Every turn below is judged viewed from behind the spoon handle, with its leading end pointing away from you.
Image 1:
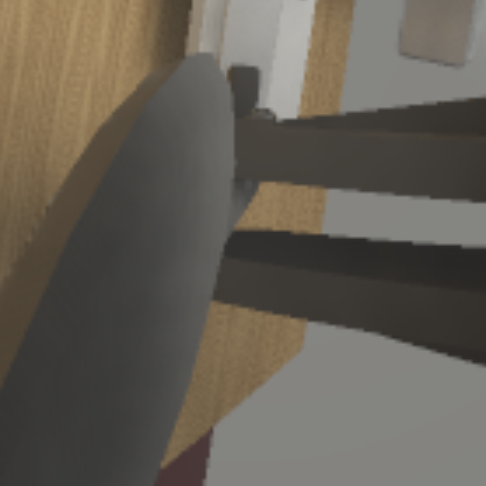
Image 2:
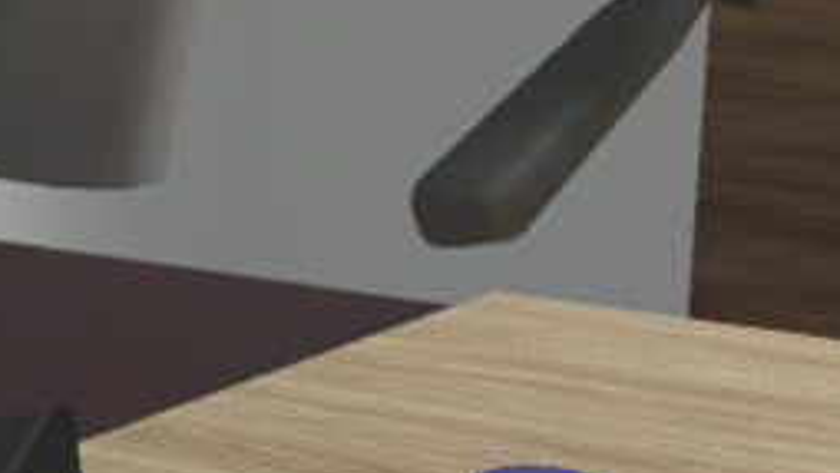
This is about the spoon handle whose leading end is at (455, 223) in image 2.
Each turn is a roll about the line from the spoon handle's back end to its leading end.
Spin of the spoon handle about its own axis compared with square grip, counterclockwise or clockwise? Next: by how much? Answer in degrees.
clockwise, 13°
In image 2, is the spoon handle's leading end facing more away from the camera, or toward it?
toward
